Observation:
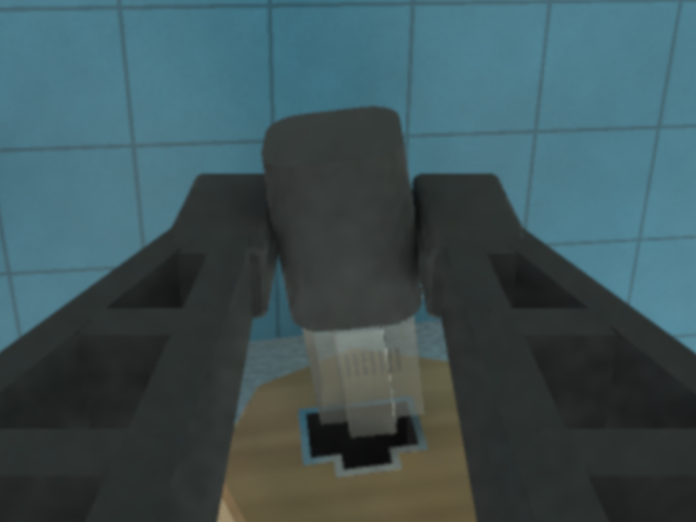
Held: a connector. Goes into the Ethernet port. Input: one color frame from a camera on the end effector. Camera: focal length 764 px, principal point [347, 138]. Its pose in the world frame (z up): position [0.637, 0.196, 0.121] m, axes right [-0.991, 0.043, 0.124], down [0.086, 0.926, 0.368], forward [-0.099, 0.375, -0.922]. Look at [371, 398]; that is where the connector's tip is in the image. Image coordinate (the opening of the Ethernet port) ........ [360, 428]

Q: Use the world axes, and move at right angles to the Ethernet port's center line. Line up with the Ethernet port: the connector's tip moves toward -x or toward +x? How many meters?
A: +x, 0.0017 m
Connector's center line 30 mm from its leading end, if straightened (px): [362, 160]

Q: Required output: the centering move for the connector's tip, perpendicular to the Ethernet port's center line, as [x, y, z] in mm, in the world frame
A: [1.7, 0.0, 2.7]
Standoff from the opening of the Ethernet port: 0.0018 m

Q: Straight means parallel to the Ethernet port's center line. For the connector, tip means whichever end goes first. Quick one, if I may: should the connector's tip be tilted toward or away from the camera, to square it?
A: Toward

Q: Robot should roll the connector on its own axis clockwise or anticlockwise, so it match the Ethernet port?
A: anticlockwise
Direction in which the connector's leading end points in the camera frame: [0.12, 0.88, 0.45]

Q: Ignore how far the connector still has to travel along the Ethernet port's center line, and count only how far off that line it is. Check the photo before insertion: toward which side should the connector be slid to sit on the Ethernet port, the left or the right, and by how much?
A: The left, 1.4 mm

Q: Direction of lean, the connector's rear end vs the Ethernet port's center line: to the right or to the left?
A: Left
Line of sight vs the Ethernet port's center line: 47.1°

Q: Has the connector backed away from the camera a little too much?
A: Yes

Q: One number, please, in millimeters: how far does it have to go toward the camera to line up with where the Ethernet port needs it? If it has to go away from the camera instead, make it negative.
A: +2.9 mm

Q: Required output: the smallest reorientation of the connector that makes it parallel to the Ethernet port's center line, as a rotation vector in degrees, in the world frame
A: [4, 0, -5]
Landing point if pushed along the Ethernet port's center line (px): [372, 410]

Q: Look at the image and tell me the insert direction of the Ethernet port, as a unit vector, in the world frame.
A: [0.00, 1.00, 0.00]
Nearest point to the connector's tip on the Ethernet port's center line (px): [360, 416]
